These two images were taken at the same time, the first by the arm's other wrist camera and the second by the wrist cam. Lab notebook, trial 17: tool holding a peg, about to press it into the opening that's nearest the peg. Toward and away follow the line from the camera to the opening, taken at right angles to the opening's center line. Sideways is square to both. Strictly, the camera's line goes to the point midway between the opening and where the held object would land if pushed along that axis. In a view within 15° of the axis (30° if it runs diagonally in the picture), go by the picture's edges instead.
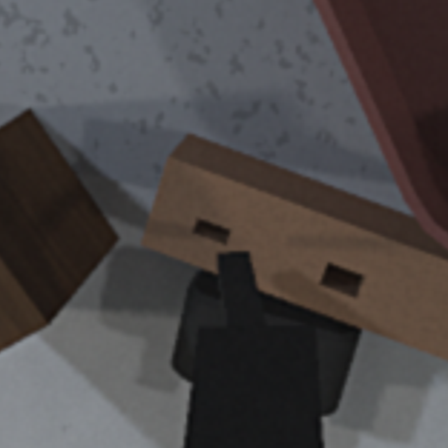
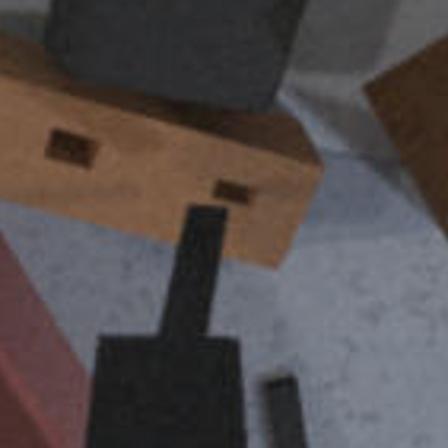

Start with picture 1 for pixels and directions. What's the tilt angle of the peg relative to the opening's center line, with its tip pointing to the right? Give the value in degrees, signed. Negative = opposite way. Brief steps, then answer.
Tip at (232, 257)
30 mm back along its center line: (244, 317)
If it were straight, that would be at (203, 314)
The difference has a component of 37.3 px to the right
At about 5.27 px/mm, that's 37.3 / 5.27 = 7.1 mm
Its tail end leans asin(7.1 / 30) = 14° that way, so its tip points to the left
Final answer: -14
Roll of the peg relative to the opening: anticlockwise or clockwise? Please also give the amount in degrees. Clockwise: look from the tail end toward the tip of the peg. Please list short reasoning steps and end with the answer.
Across its tip, its midline runs from (216, 257) to (249, 256)
Matched to the opening, that would run from (217, 252) to (248, 261)
So it's rolled about 19° anticlockwise
Final answer: Anticlockwise, 19 degrees
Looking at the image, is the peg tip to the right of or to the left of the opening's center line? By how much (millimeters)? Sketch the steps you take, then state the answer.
Tip at (232, 257), opening at (211, 231)
Gap along the axis ≈ 10.0 mm
Pushed straight in, it lands at (241, 241)
Its miss has a component of 30.5 px to the right
Scale that way ≈ 4.47 px/mm
Offset = 30.5 / 4.47 = 6.8 mm
Final answer: Right, 6.8 mm
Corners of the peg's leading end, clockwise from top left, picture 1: (216, 251), (249, 250), (249, 262), (216, 264)
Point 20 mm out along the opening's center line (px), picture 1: (191, 263)
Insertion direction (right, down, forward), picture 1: [0.18, -0.38, 0.91]
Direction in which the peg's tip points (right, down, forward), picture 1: [-0.08, -0.40, 0.91]
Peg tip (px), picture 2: (208, 211)
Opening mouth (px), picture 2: (234, 193)
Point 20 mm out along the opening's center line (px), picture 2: (256, 248)
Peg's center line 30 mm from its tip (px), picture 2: (189, 301)
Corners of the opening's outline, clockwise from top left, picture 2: (218, 178), (259, 189), (251, 207), (210, 196)
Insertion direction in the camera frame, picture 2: [-0.12, -0.52, 0.84]
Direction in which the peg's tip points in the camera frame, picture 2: [0.13, -0.50, 0.86]
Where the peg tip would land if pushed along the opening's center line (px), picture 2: (198, 184)
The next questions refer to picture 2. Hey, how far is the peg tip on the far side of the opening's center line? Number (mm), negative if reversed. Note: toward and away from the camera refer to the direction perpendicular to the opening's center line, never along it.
-4.2
